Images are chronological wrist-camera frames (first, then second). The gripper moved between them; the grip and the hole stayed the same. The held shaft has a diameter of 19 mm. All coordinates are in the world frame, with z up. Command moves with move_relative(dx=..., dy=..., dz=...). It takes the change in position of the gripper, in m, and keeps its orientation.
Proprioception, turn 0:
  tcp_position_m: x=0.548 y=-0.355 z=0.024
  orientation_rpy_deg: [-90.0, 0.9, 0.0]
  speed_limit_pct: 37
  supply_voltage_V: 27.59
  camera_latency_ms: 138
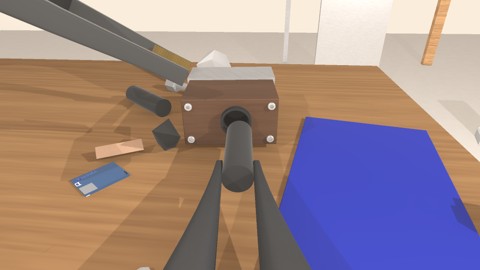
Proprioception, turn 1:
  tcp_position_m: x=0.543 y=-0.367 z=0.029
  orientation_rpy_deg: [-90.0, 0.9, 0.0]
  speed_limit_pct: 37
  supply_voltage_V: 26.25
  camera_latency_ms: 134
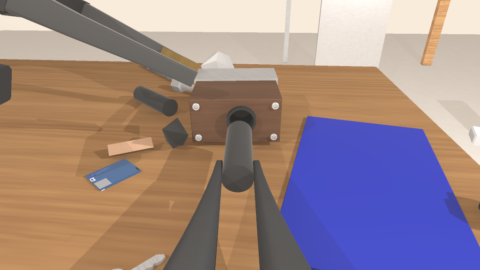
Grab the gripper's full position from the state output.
x=0.543 y=-0.367 z=0.029
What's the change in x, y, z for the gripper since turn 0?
x=-0.005 y=-0.012 z=0.005
